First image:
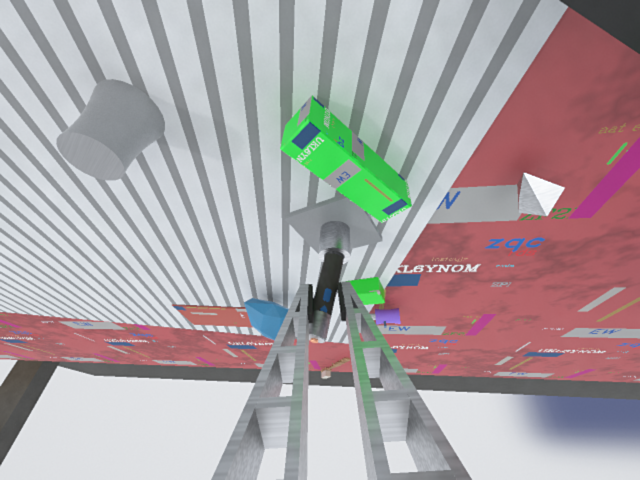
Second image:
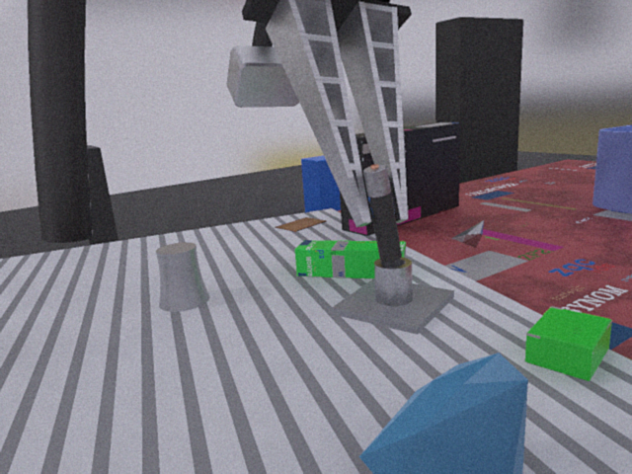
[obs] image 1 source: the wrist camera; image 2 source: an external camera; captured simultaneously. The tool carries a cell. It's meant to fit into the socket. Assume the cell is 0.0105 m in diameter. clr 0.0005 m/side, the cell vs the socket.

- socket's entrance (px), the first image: (334, 256)
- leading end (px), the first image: (334, 258)
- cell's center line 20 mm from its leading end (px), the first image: (326, 291)
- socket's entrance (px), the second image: (393, 262)
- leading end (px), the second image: (390, 257)
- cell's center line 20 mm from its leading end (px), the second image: (383, 218)
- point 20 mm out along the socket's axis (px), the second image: (391, 221)
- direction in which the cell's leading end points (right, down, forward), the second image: [0.22, 0.91, 0.36]
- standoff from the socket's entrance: 2.0 mm
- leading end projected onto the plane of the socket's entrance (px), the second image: (391, 261)
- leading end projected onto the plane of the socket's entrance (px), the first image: (334, 255)

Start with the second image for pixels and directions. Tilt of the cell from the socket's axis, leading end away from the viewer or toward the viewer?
away

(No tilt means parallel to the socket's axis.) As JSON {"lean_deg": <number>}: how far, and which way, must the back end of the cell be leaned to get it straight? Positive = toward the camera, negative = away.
{"lean_deg": -7}

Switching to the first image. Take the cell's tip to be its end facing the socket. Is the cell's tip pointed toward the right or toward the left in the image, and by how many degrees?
Toward the right, 10°
